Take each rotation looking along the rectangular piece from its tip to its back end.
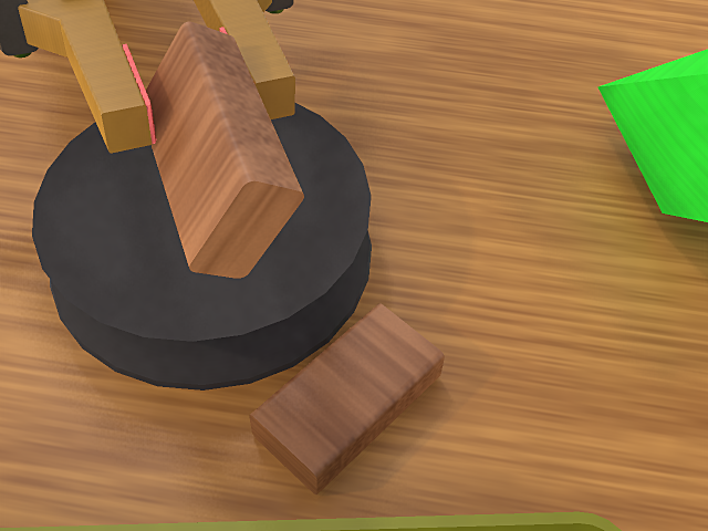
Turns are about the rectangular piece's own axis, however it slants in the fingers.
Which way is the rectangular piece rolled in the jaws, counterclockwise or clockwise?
Clockwise
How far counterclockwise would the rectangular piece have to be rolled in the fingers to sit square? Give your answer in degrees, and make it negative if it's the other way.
30.9
